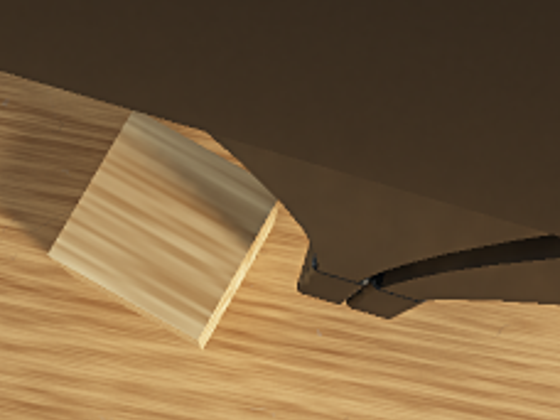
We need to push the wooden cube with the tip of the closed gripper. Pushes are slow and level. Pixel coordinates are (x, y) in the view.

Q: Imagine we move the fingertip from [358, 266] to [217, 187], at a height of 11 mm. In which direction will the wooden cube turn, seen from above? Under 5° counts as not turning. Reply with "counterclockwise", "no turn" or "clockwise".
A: counterclockwise
